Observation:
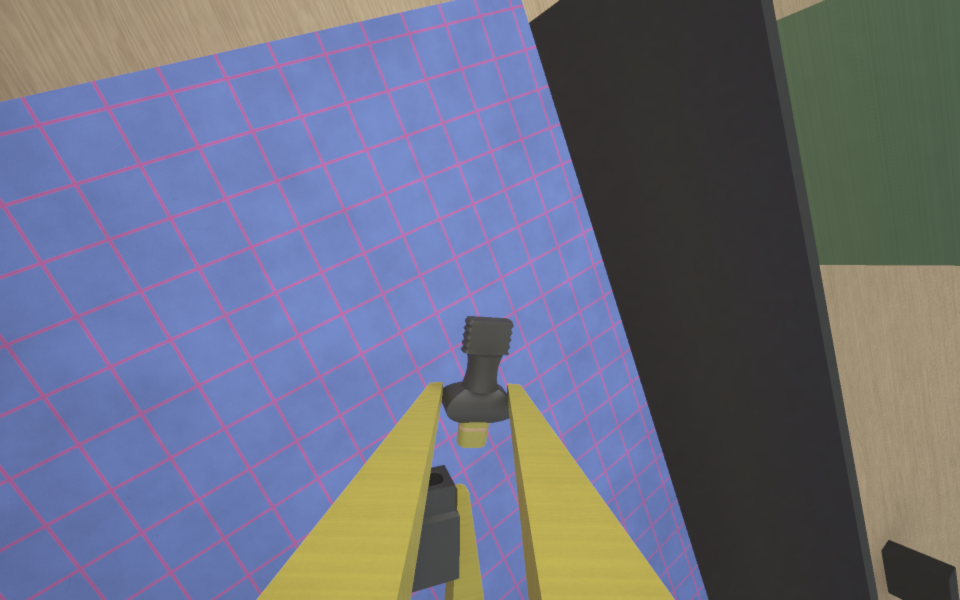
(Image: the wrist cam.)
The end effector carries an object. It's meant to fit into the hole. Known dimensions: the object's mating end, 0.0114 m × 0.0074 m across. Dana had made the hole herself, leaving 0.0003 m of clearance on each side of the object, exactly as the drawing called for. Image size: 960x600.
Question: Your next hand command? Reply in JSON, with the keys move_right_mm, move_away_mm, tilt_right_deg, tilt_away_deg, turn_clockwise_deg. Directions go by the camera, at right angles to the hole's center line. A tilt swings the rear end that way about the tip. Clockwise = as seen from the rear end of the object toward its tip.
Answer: {"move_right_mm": -16.5, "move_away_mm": -0.7, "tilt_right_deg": -7, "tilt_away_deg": -1, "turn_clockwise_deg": -6}
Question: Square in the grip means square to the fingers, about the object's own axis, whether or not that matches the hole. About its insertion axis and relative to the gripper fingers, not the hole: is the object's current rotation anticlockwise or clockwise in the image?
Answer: anticlockwise
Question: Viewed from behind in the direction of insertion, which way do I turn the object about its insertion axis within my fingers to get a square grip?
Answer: Clockwise
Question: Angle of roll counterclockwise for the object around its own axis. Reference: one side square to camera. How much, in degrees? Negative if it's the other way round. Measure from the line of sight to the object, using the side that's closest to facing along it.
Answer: 19.2
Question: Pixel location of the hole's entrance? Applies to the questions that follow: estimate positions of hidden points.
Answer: [427, 479]
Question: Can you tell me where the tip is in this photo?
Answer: [470, 442]
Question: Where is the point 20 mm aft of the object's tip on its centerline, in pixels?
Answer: [478, 394]
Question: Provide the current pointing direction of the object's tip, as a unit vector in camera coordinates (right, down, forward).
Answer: [-0.14, 0.96, 0.24]
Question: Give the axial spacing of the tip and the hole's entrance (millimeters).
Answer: 15.2 mm
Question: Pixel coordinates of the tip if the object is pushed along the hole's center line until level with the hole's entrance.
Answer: [470, 477]
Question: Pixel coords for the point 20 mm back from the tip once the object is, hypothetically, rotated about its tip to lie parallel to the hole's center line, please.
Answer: [471, 395]
